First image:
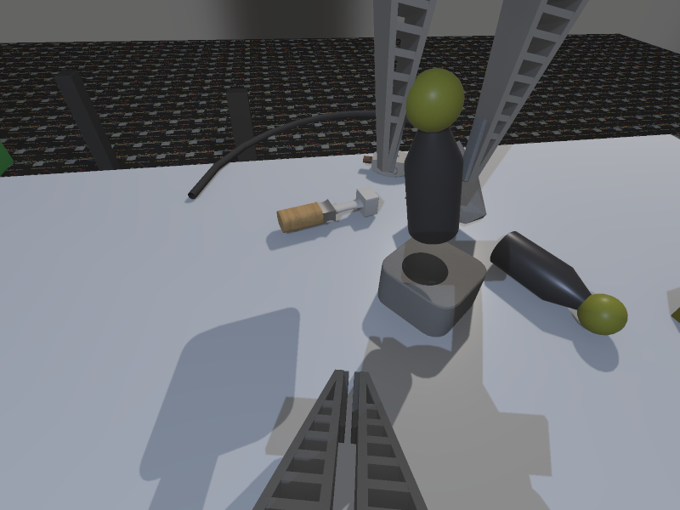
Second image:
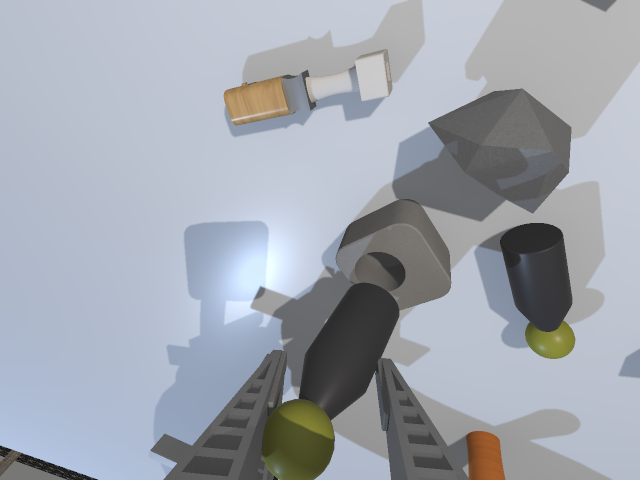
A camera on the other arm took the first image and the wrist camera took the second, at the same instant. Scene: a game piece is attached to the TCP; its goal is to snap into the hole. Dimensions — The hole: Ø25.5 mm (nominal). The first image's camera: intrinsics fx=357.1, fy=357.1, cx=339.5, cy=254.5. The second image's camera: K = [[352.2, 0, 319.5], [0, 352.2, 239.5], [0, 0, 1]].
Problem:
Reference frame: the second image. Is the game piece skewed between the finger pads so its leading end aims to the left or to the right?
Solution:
right
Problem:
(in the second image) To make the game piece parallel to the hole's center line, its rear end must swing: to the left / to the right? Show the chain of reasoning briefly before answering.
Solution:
Leading end at x=372, y=305
50 mm back along its center line: x=320, y=399
If it were straight, that would be at x=349, y=410
The difference has a component of 31.7 px to the left
At about 3.07 px/mm, that's 31.7 / 3.07 = 10.3 mm
Its rear end leans asin(10.3 / 50) = 12° that way, so its leading end points to the right
Answer: right
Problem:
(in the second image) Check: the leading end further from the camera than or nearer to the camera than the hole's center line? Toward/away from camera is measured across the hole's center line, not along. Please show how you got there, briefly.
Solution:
The second image: leading end at x=372, y=305, hole at x=379, y=272
The first image: leading end at x=432, y=228, hole at x=424, y=268
Let g be the gap along the axis, d the offset away from the second image's camera, and s the offset to the right in the second image
s ≈ -0.4 mm
In the second image it looks 14.7 mm out along the axis: 0.62 g + 0.78 d = 14.7
In the first image it looks 20.8 mm out along the axis: 0.72 g - 0.62 d + 0.3 s = 20.8
Solving: g = 26.9 mm, d = -2.5 mm
Answer: nearer
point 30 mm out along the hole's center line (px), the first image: x=436, y=226
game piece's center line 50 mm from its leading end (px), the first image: x=433, y=136
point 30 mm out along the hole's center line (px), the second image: x=370, y=314
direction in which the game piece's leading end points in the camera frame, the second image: [0.46, -0.49, 0.74]
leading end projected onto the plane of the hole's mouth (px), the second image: x=379, y=268
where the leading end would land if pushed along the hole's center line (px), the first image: x=423, y=265
